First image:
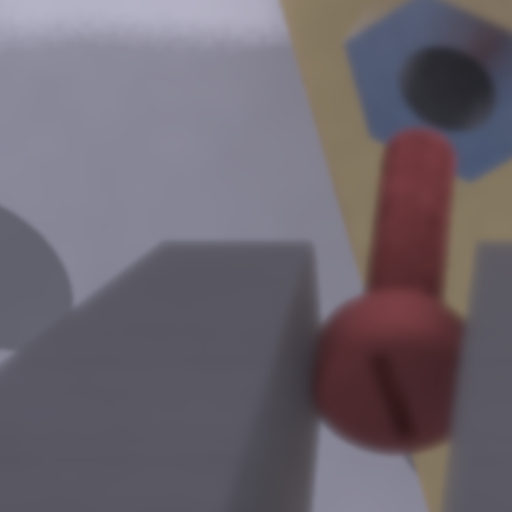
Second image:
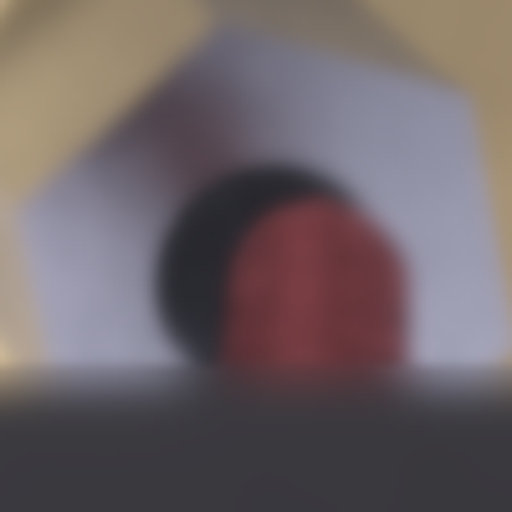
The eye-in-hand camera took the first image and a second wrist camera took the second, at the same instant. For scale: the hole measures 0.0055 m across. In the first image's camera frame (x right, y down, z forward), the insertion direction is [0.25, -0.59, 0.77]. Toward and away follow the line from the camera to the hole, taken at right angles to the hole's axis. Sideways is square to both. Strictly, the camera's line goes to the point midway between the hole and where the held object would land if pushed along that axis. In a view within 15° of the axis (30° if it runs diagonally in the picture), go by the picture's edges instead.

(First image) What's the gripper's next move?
Swing the held fastener's tail end 12.2° to the left and 8.5° away from the viewer, pivoting on its tip. Move the held fastener 1.1 mm toward the viewer. Then push it straight in.
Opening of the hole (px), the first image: (447, 89)
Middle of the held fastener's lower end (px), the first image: (419, 157)
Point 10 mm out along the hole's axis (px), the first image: (388, 196)
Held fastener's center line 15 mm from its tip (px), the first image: (400, 332)
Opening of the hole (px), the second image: (270, 279)
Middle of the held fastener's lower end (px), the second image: (323, 285)
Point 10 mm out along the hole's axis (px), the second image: (378, 410)
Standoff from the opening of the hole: 4.8 mm
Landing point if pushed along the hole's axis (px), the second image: (273, 227)
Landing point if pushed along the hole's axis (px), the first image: (446, 107)
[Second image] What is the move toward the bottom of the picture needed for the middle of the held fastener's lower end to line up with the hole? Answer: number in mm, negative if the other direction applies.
+1.2
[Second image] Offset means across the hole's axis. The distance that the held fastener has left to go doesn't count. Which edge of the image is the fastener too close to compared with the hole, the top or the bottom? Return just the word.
top
